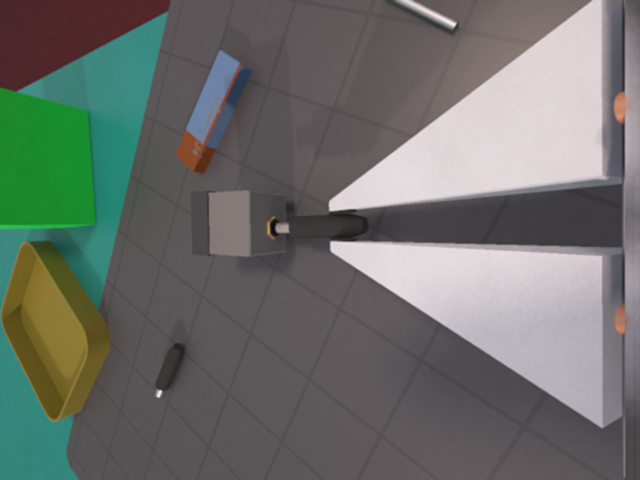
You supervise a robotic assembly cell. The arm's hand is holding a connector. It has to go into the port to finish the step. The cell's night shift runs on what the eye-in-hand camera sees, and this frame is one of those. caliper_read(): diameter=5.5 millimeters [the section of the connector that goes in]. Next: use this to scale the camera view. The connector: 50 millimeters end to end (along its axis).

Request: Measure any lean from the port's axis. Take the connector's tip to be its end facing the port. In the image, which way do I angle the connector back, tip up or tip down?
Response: Tip up
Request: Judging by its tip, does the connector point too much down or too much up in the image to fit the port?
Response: down
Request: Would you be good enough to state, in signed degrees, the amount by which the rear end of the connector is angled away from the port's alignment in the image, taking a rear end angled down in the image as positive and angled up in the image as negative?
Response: -2.1°
